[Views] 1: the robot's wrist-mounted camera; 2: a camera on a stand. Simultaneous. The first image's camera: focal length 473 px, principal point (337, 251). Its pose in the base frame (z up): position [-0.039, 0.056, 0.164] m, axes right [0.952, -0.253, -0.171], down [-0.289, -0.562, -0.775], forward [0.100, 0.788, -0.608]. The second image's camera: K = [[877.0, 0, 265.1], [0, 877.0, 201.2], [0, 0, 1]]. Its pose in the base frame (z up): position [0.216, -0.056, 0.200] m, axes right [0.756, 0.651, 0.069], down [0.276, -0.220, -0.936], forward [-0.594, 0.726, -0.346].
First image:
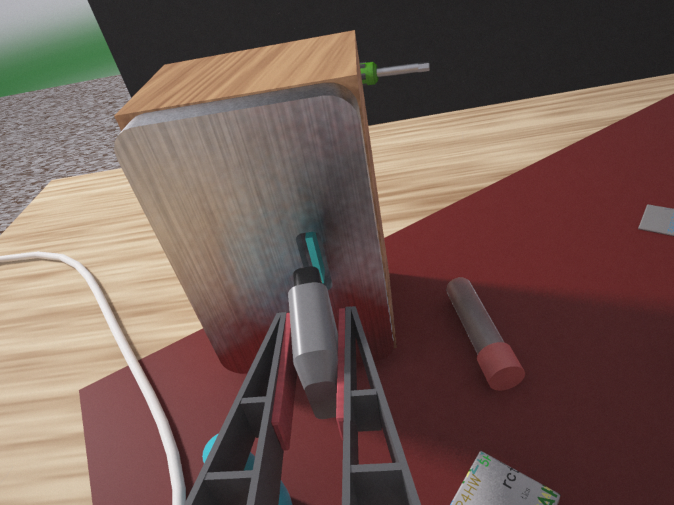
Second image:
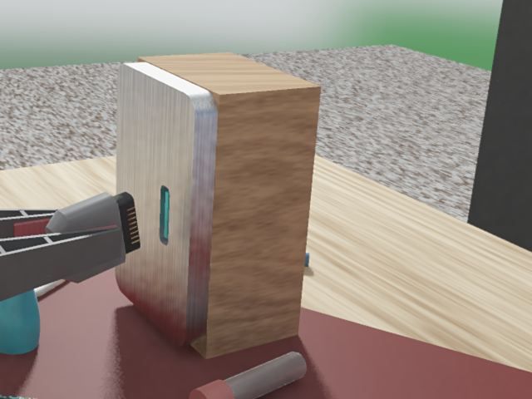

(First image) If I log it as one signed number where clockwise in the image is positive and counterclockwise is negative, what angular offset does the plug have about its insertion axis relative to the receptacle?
2°

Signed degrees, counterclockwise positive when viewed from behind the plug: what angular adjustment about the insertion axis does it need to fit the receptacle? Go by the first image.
+2

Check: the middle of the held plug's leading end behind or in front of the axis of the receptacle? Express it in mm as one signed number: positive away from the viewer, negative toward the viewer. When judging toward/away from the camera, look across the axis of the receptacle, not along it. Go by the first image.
-0.1

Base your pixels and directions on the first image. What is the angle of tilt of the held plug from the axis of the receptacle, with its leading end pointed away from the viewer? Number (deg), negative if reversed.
-8

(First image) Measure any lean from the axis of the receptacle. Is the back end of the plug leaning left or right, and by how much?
Right, 9°

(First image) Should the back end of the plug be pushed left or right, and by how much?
Left, 9°
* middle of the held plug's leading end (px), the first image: (311, 292)
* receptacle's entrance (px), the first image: (314, 263)
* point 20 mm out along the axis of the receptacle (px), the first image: (311, 305)
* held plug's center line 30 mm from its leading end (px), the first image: (322, 380)
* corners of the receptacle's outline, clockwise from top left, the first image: (294, 234), (319, 230), (333, 289), (310, 292)
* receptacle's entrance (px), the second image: (164, 215)
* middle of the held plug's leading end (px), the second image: (132, 220)
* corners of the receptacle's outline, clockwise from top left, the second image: (160, 183), (170, 189), (168, 247), (159, 240)
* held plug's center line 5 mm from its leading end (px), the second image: (122, 224)
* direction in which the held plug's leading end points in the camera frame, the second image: [0.76, -0.34, 0.55]
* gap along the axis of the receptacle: 14.4 mm
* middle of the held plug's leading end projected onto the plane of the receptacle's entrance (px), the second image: (164, 215)
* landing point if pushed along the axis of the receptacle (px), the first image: (314, 262)
